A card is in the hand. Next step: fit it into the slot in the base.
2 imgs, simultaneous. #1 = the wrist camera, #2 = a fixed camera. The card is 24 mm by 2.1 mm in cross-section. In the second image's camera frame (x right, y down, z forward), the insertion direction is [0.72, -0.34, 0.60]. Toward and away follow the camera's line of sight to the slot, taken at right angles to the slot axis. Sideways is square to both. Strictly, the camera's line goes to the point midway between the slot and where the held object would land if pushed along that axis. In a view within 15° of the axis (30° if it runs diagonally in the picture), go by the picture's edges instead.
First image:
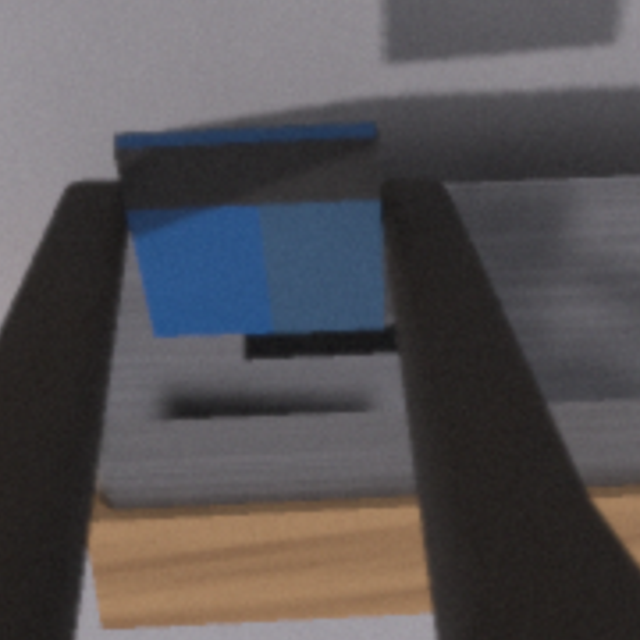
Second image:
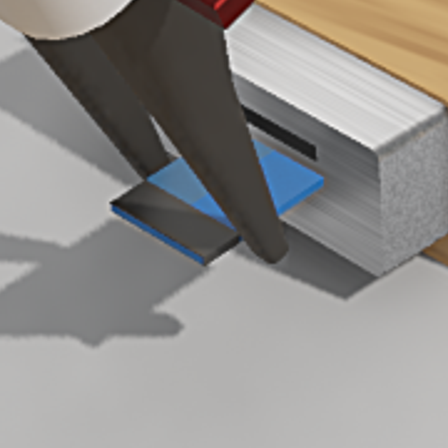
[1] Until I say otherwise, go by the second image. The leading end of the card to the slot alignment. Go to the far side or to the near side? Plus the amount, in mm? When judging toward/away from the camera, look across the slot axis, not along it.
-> Far side, 9.1 mm
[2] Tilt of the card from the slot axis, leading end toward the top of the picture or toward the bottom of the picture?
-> Up
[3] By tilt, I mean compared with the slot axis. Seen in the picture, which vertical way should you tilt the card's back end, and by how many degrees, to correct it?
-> Up, 3°
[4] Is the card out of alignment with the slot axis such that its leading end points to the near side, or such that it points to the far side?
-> Far side
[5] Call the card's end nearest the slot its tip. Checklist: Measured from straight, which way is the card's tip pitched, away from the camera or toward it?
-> The tip is pitched 3° away from the camera.
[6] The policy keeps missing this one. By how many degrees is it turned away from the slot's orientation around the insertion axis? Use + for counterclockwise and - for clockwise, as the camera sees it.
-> -3°
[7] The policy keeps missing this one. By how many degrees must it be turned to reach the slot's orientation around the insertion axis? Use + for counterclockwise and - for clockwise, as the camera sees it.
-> 3°
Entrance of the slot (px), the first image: [360, 340]
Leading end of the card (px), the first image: [269, 325]
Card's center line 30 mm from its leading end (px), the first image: [246, 148]
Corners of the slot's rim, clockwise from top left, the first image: [242, 330], [474, 320], [479, 350], [244, 360]
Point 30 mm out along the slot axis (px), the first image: [374, 172]
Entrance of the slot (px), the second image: [270, 128]
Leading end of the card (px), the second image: [276, 155]
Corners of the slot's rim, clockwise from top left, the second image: [225, 95], [316, 146], [316, 162], [226, 110]
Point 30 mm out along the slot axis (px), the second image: [151, 195]
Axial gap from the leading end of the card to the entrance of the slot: 7.6 mm
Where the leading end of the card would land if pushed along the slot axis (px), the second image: [306, 138]
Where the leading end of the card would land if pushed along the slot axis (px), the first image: [268, 363]
